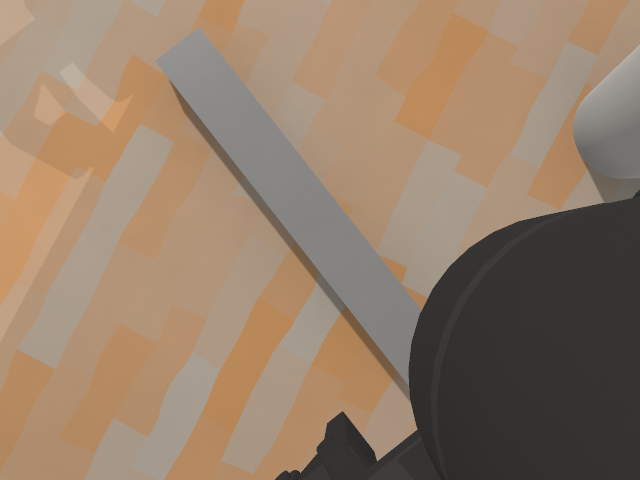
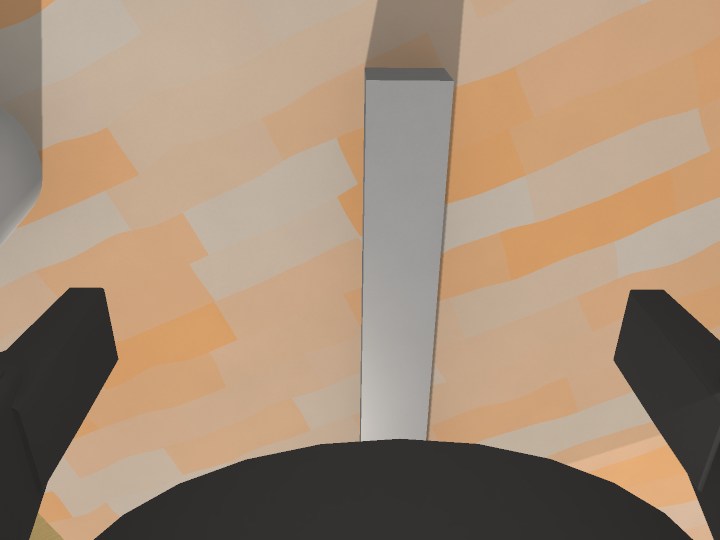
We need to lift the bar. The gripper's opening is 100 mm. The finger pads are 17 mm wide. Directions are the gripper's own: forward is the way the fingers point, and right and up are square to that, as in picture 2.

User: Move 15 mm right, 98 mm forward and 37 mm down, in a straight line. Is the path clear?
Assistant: Yes
